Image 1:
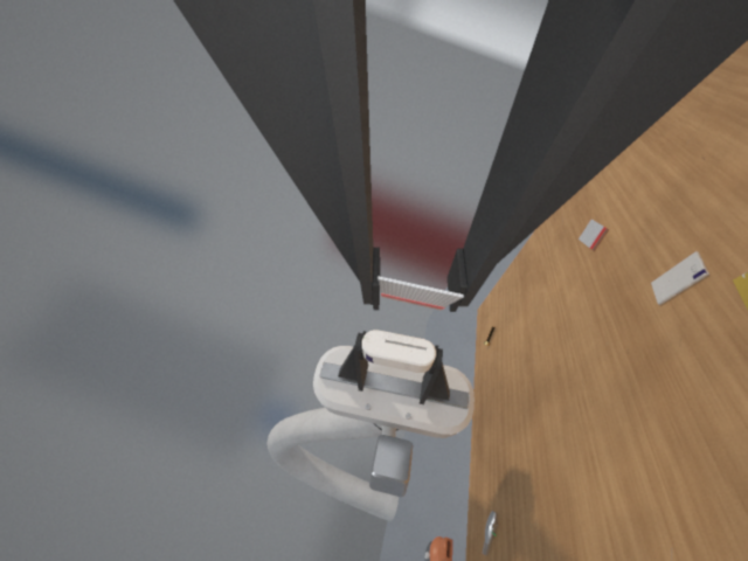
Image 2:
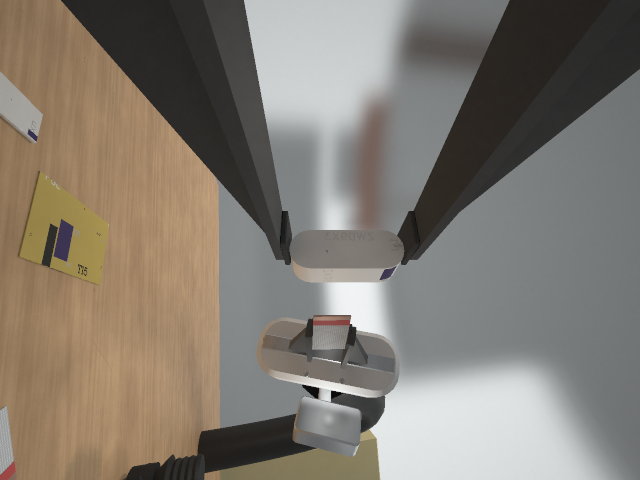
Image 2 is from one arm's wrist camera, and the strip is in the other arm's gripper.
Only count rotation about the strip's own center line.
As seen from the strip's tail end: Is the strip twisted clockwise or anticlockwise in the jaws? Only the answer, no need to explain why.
Clockwise
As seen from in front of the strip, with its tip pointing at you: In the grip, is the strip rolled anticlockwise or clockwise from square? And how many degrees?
Anticlockwise, 12°
